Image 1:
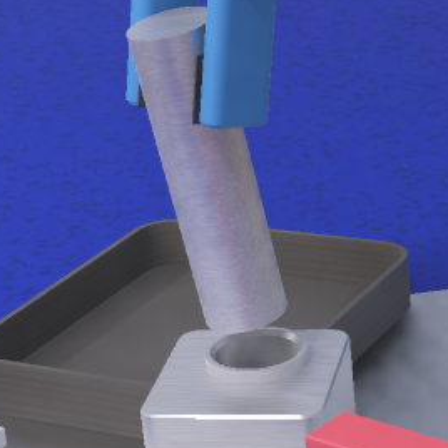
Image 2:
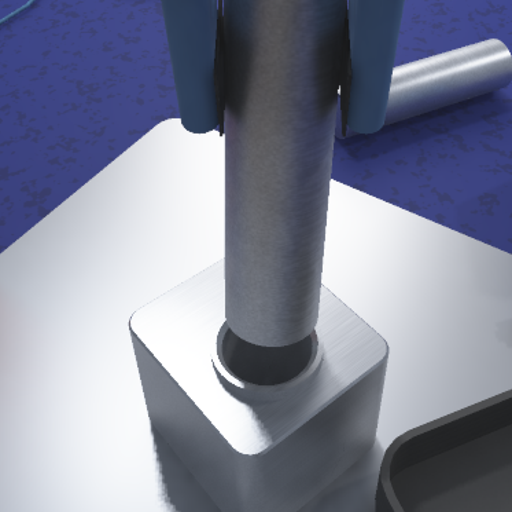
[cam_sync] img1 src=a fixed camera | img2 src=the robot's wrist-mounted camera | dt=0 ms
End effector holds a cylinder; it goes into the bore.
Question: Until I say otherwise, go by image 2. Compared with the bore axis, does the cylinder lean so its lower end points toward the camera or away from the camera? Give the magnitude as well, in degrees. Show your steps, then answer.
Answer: Lower end at (271, 312)
50 mm back along its center line: (278, 157)
If it were straight, that would be at (269, 176)
The difference has a component of 20.2 px away from the camera
At about 2.84 px/mm, that's 20.2 / 2.84 = 7.1 mm
Its top leans asin(7.1 / 50) = 8° that way, so its lower end points toward the camera
=> 8° toward

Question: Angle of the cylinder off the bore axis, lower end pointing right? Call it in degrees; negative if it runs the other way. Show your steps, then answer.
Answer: Lower end at (271, 312)
50 mm back along its center line: (278, 157)
If it were straight, that would be at (269, 176)
The difference has a component of 9.4 px right
At about 4.28 px/mm, that's 9.4 / 4.28 = 2.2 mm
Its top leans asin(2.2 / 50) = 3° that way, so its lower end points left
=> -3

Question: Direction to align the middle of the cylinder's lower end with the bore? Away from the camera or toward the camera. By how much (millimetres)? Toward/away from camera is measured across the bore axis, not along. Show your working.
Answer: Image 2: lower end at (271, 312), bore at (267, 342)
Image 1: lower end at (246, 312), bore at (256, 348)
Let g be the gap along the axis, d the offset away from image 2's camera, and s the offset to the right in image 2
s ≈ 1.5 mm
In image 2 it looks 8.1 mm out along the axis: 0.59 g + 0.81 d = 8.1
In image 1 it looks 11.3 mm out along the axis: 0.91 g - 0.26 d + 0.33 s = 11.3
Solving: g = 12.2 mm, d = 1.1 mm
=> 1.1 mm toward
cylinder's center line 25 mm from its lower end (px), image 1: (227, 240)
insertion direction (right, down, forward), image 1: [0.09, 0.91, 0.41]
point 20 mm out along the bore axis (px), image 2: (266, 297)
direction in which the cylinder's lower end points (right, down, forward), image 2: [-0.04, 0.82, 0.57]
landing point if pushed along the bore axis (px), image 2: (272, 339)
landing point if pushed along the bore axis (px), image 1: (250, 348)

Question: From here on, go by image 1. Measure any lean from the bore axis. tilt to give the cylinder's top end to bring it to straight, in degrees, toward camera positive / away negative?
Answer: -3°
